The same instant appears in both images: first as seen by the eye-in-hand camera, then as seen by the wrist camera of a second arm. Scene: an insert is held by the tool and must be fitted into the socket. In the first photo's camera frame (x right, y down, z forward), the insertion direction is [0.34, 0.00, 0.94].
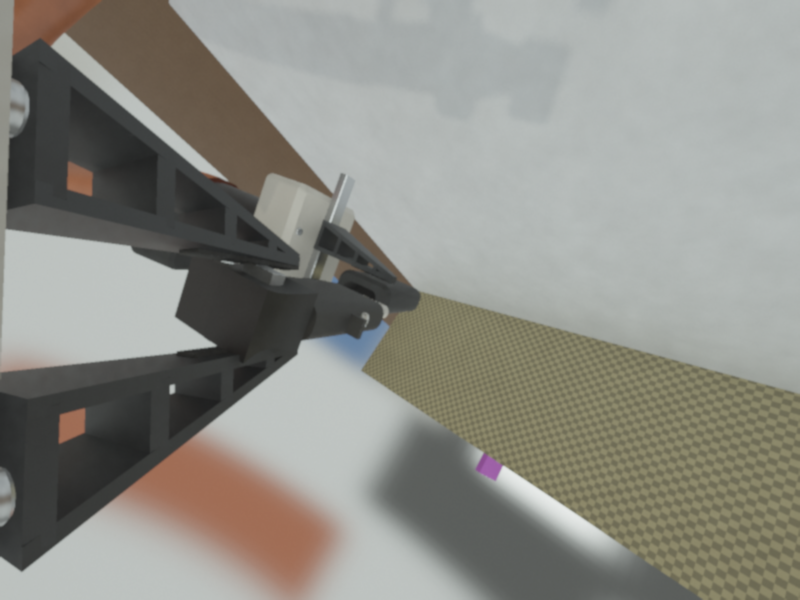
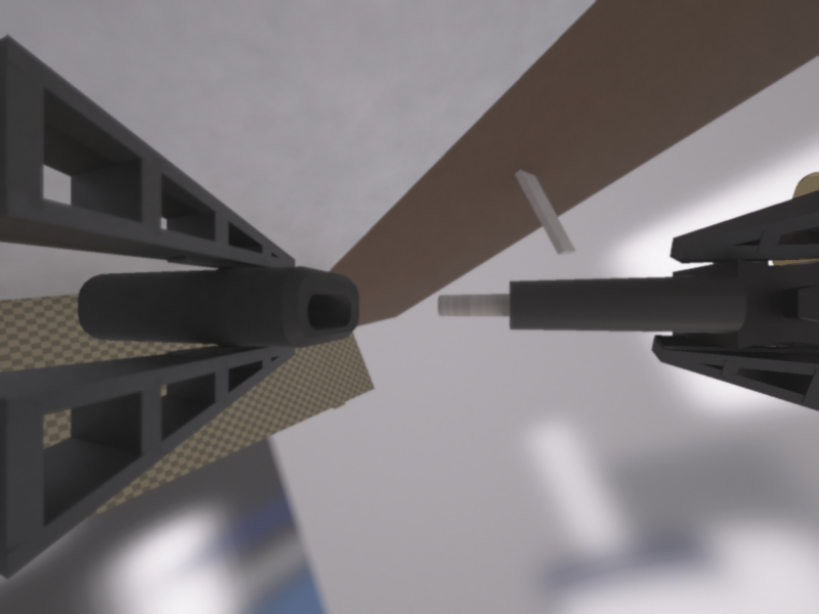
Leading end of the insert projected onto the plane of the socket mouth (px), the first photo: (391,305)
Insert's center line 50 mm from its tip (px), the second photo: (649,304)
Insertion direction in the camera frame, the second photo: [-0.97, 0.00, 0.26]
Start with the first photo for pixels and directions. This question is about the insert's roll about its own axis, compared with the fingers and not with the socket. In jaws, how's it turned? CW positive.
+22°
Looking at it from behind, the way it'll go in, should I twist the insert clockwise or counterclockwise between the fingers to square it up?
counterclockwise
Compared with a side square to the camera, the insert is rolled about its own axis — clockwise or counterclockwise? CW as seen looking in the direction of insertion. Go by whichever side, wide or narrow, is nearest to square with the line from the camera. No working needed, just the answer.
Clockwise
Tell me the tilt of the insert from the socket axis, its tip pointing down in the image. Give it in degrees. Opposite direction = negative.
1
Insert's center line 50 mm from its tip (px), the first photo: (298,305)
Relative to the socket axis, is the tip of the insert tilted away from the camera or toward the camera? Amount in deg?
Toward, 2°
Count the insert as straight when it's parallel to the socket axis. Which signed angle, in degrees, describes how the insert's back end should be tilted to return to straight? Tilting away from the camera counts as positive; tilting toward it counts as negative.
-2°
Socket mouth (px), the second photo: (332,311)
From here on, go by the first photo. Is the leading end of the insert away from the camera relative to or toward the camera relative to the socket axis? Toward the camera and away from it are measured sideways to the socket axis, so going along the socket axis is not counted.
Toward
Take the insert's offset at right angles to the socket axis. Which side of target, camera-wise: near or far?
Near.
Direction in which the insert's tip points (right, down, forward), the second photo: [-0.96, 0.01, 0.30]
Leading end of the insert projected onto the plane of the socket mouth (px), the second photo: (365,305)
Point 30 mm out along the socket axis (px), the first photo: (328,291)
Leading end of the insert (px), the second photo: (444,305)
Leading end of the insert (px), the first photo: (371,305)
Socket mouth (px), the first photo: (358,292)
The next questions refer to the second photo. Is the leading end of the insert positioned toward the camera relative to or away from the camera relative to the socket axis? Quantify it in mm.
Away, 20.5 mm
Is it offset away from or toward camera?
Away
